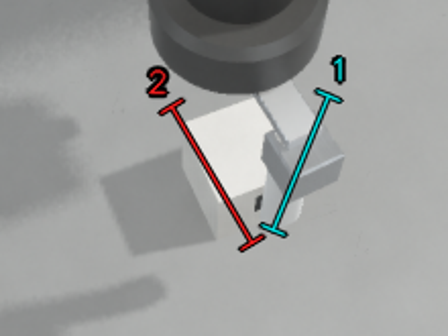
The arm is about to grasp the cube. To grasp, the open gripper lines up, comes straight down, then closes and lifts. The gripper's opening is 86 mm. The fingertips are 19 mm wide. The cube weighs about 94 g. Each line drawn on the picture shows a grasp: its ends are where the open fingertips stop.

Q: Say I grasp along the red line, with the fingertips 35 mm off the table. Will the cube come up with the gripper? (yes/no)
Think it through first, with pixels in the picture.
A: Open fingertips: (171, 106) and (251, 242)
Way in: clear.
The fingers overlap it by 12 mm from their tips.
Width at the pads: 47 mm
Once gripped, the pads press on it head-on.
Weight: about 94 g
Center of mass: (241, 167), 19 mm horizontally from the middle of where it's gripped
The pads can hold that.
Answer: yes
